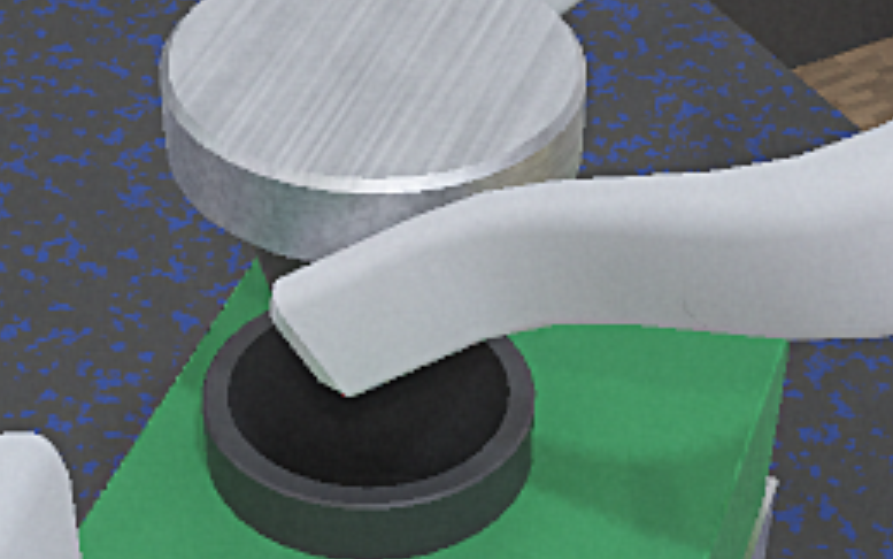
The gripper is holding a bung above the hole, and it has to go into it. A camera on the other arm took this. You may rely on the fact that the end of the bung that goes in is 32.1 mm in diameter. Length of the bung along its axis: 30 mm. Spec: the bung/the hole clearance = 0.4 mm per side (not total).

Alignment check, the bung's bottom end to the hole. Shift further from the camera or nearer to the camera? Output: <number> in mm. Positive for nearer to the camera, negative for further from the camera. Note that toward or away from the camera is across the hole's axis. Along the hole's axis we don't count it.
+7.1
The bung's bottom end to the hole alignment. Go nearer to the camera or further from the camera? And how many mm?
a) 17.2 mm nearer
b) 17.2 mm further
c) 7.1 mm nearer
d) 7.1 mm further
c
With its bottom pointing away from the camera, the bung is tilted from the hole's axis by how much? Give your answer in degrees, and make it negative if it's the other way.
0
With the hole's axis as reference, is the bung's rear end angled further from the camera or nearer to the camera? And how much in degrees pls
0 deg
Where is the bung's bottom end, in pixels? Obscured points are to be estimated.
x=377, y=282
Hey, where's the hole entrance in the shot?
x=369, y=389
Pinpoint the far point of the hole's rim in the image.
x=367, y=300
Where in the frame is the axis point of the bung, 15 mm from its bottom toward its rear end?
x=376, y=174
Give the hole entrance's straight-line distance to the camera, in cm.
25.0 cm
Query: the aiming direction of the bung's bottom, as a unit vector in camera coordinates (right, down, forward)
[-0.04, 0.68, 0.73]
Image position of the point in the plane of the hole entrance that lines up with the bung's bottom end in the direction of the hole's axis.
x=378, y=350
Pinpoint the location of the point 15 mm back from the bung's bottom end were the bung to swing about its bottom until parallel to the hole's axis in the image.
x=376, y=174
